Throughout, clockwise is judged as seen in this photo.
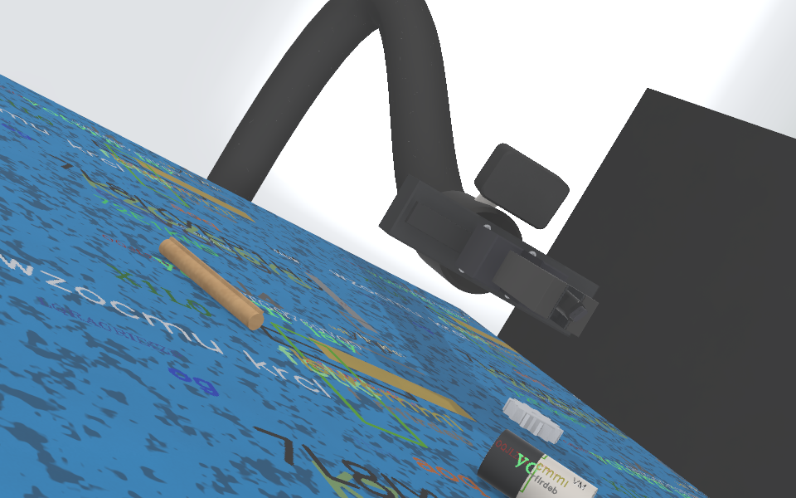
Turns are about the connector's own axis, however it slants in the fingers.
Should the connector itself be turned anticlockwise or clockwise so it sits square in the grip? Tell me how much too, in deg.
Anticlockwise, 22°
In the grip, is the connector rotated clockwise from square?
Yes
